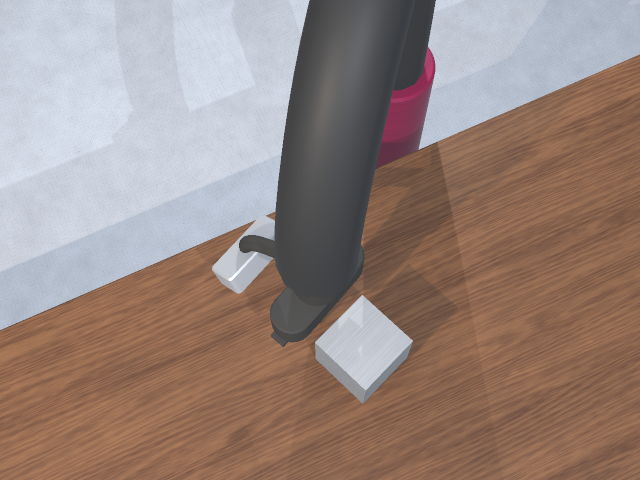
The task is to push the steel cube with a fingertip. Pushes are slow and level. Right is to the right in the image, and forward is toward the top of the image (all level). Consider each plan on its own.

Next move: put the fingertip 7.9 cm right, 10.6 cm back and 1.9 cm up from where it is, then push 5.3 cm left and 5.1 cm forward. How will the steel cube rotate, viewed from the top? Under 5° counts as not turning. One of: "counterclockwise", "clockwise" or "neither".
clockwise

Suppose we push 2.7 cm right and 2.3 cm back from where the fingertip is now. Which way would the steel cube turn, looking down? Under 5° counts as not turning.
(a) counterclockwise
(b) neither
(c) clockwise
b

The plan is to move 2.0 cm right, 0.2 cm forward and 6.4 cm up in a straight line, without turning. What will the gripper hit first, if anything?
Nothing

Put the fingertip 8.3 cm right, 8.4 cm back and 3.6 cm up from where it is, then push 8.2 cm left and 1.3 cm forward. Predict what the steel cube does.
It slides, and turns clockwise by about 40° (seen from above).

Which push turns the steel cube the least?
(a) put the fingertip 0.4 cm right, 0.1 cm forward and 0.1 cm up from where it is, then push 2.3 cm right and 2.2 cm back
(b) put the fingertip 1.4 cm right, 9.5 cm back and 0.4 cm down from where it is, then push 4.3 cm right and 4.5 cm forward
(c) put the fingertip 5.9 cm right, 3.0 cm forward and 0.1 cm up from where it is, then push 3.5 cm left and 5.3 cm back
(a)

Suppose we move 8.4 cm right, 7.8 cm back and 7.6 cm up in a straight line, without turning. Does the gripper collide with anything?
Yes
